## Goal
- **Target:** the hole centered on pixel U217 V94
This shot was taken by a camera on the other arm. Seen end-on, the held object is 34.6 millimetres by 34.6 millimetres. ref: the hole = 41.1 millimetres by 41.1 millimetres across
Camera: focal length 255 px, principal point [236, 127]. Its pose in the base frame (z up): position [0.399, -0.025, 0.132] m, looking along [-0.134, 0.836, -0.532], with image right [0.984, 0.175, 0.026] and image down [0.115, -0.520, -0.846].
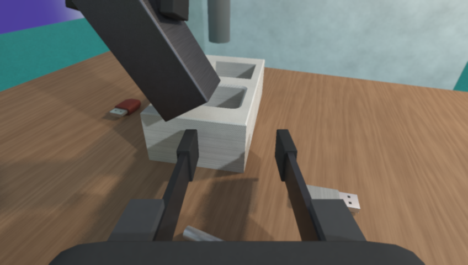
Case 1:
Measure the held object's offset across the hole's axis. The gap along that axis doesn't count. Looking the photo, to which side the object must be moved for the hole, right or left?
Right
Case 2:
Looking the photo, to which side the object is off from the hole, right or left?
Left
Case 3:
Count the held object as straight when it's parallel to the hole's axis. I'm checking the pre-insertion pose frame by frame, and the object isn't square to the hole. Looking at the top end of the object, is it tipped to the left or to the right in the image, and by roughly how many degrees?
To the left, about 30.3°
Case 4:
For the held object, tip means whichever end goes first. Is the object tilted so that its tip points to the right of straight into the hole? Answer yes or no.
yes
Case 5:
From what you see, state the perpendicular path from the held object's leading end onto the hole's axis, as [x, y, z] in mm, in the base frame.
[5.9, 40.5, 0.0]
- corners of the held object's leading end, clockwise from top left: [183, 99], [221, 79], [208, 102], [164, 122]
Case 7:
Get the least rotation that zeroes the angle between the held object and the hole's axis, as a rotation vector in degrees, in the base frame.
[-1, 32, 0]
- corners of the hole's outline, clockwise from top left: [200, 82], [245, 86], [237, 108], [185, 102]
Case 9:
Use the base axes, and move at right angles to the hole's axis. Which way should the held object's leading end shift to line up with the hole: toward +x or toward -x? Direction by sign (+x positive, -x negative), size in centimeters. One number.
+0.59
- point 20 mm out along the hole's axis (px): [217, 70]
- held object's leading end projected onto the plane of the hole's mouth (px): [195, 117]
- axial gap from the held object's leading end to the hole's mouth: 1.30 cm
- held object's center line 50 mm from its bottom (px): [146, 31]
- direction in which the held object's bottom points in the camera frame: [0.50, 0.78, 0.39]
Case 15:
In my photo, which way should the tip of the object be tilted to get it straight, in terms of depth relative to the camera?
Away from the camera
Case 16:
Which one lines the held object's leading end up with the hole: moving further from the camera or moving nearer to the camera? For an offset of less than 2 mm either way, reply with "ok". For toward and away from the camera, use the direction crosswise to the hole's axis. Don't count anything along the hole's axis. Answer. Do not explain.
further
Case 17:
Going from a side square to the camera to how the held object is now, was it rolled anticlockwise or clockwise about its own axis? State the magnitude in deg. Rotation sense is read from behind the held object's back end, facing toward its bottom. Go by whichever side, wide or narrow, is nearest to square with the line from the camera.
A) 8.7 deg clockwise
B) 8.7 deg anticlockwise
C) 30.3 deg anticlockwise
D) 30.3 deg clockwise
D
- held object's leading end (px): [194, 100]
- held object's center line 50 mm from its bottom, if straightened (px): [188, 20]
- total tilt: 31.6 deg
